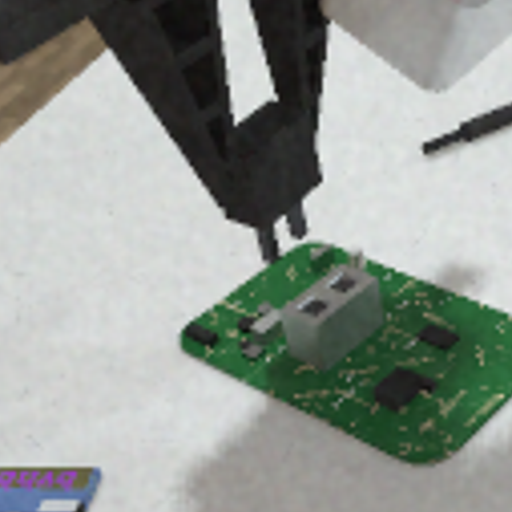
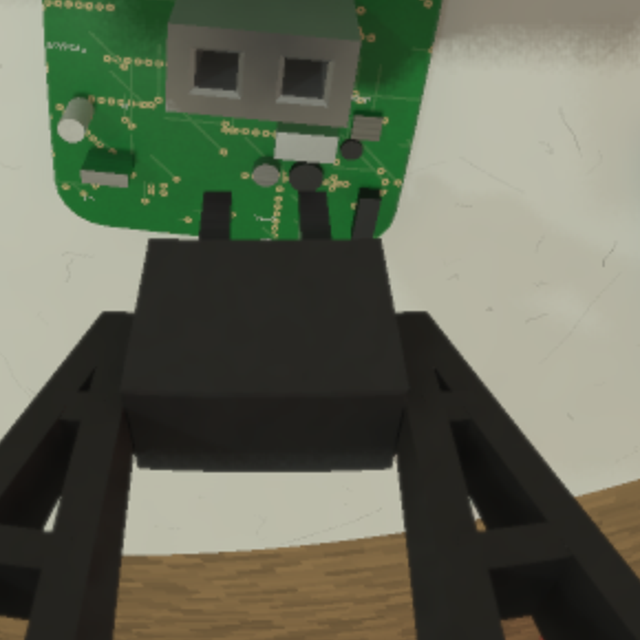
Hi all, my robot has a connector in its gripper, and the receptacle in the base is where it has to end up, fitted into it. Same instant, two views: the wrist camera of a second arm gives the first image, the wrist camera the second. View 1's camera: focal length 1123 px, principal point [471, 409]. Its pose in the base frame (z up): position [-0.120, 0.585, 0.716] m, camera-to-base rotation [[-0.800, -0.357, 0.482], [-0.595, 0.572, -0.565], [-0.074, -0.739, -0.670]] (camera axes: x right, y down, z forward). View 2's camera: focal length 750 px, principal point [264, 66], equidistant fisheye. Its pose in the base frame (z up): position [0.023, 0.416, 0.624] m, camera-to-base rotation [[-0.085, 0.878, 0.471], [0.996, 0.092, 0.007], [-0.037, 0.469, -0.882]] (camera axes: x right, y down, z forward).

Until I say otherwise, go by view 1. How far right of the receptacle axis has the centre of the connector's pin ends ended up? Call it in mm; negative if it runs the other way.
-8.8
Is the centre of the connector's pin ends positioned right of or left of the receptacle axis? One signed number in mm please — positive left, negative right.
8.8
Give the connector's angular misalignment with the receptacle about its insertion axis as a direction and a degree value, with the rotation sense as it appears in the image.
anticlockwise 5 deg
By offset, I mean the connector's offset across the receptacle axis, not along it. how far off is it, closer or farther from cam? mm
farther, 7.2 mm
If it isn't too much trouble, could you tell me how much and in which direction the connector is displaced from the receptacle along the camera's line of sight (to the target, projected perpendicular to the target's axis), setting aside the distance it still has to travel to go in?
7.2 mm away from the camera
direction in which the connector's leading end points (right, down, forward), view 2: [0.00, -0.45, 0.89]
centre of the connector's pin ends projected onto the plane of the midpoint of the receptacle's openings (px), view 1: [294, 285]
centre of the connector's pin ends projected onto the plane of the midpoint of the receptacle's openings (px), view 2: [268, 147]
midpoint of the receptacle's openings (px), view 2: [260, 77]
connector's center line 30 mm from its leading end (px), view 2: [264, 386]
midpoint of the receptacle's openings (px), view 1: [329, 293]
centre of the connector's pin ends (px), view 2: [265, 202]
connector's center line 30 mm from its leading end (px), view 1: [263, 149]
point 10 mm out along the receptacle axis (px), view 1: [323, 263]
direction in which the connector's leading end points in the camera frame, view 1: [0.07, 0.71, 0.70]
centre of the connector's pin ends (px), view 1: [285, 246]
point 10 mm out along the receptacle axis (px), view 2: [256, 116]
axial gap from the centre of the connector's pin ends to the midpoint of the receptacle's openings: 12.7 mm
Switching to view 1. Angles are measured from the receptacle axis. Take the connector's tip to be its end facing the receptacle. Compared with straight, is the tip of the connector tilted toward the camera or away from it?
The tip is tilted 2° away from the camera.
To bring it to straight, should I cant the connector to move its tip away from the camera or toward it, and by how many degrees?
Tip toward the camera, 2°
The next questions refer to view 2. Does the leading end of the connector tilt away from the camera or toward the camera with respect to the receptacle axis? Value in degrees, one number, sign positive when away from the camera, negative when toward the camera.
1
